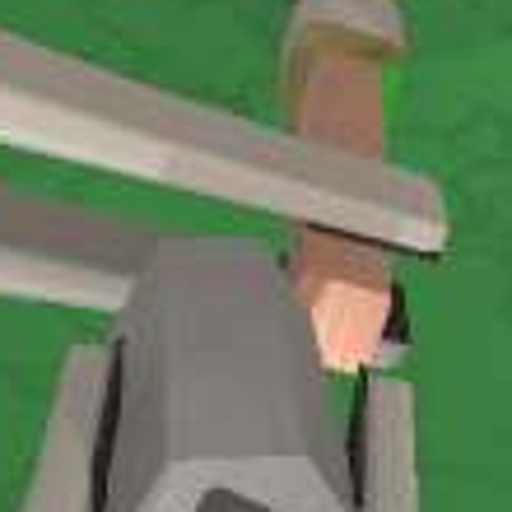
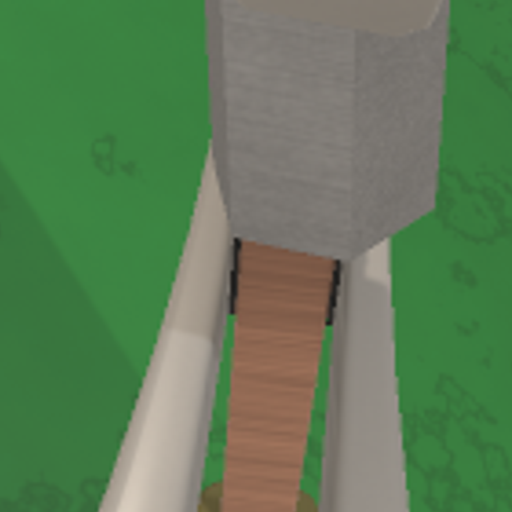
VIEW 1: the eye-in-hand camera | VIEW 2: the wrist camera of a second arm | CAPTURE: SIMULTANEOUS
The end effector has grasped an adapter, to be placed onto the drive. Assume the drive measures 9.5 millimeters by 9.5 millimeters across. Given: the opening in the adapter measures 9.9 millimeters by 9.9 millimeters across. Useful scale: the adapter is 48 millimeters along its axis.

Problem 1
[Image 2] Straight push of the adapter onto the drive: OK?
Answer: No. Tilt the adapter's tail end 5 degrees right and 6 degrees to the near side, pivoting on its leading end. Roll it 14 degrees counterclockwise, as seen from its tail end. Move the adapter 2.4 mm left and 12.0 mm to the far side. Then guide it straight on.
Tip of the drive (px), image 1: (334, 325)
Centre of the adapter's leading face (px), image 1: (212, 318)
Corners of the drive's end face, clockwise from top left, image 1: (302, 271), (393, 296), (365, 377), (276, 352)
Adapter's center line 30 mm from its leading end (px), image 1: (227, 453)
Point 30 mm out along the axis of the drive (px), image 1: (329, 480)
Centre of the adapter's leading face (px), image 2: (321, 188)
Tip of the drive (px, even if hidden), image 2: (305, 104)
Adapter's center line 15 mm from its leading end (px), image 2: (322, 40)
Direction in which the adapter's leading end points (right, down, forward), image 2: [0.01, 0.84, 0.54]
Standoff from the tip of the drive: 1.3 mm
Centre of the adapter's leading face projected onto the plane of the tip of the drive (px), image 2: (320, 199)
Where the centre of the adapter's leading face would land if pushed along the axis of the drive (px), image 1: (213, 312)
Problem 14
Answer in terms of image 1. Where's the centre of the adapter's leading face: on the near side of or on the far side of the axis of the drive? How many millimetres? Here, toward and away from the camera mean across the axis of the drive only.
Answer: 0.0 mm
